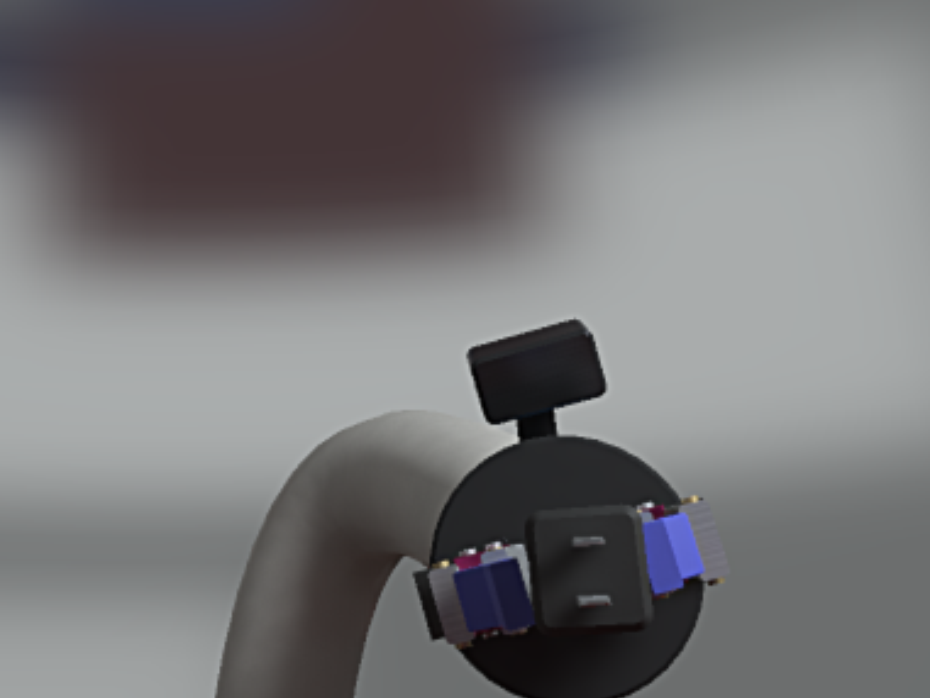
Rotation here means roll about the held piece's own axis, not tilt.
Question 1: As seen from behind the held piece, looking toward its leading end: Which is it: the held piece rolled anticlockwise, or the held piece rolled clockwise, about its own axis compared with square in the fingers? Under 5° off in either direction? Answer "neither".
Anticlockwise

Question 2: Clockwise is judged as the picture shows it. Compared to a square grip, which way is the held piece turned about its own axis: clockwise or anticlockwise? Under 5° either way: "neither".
Clockwise
